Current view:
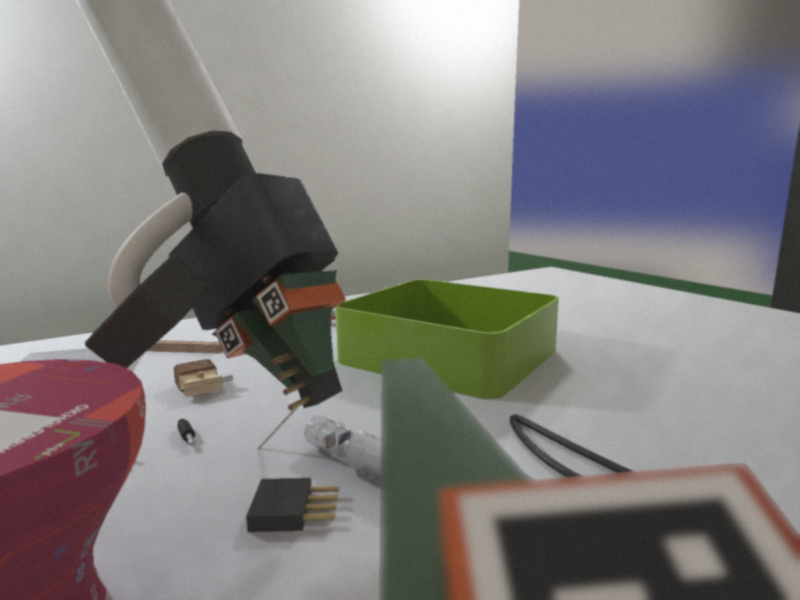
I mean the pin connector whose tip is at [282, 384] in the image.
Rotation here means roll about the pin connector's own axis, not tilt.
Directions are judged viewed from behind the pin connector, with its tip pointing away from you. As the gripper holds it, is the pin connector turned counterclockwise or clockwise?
counterclockwise

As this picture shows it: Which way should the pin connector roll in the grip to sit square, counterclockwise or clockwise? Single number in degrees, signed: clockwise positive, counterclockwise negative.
-14

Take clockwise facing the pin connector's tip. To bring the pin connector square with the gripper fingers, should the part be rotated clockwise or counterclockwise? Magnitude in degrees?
counterclockwise, 14 deg
